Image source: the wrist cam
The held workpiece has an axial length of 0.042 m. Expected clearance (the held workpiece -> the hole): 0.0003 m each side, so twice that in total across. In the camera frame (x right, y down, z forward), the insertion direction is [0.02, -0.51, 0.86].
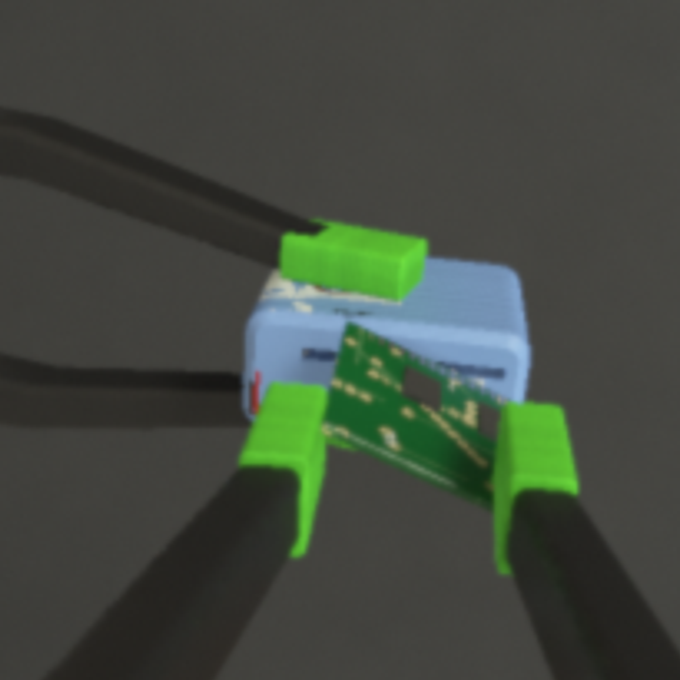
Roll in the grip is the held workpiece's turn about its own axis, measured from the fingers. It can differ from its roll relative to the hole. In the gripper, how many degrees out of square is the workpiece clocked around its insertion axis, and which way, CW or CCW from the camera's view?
23° CW
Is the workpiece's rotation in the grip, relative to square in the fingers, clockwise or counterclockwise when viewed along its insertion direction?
Clockwise
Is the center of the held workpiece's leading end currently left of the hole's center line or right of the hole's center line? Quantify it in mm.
right, 6 mm
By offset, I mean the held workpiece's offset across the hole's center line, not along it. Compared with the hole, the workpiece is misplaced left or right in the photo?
Right
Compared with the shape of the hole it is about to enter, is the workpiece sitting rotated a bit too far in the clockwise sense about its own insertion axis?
Yes
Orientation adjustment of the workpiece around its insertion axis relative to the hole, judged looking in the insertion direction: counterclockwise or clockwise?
counterclockwise
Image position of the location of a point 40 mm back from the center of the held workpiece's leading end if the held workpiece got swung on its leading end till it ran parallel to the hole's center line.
(434, 475)
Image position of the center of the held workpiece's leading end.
(438, 368)
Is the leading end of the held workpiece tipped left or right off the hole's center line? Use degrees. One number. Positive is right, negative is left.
0
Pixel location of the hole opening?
(403, 363)
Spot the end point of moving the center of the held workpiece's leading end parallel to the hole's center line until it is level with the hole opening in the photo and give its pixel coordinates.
(439, 355)
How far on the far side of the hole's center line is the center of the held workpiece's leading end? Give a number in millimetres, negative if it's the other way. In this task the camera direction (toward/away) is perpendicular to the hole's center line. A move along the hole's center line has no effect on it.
-2
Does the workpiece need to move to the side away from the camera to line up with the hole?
Yes
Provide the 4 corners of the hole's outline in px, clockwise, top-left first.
(301, 347), (506, 369), (504, 380), (301, 359)
